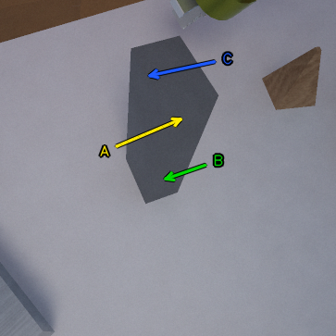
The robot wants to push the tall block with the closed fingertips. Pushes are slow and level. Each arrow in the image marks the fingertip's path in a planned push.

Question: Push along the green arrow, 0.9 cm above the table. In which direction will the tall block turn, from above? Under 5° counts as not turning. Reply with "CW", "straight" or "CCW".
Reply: CW
